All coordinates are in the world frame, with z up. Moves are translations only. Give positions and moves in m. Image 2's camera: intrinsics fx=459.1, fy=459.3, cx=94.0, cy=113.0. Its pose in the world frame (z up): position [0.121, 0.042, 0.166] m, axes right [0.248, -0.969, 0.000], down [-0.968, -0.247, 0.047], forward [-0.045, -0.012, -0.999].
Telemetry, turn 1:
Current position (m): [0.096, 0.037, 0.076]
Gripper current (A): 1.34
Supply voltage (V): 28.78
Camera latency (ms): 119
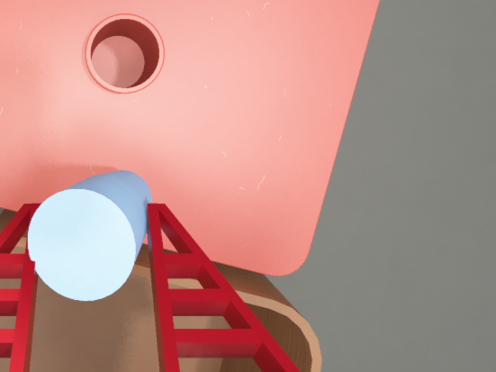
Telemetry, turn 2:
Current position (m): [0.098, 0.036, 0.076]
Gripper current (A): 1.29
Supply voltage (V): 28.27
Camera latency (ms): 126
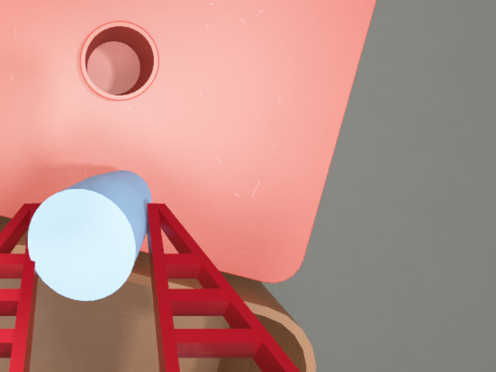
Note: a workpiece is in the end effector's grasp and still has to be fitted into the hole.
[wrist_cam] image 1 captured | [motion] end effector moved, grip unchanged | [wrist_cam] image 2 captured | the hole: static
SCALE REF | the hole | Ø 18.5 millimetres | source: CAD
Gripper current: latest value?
1.29 A

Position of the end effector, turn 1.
[0.096, 0.037, 0.076]

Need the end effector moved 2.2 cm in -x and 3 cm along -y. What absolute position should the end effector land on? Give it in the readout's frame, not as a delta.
[0.076, 0.006, 0.076]
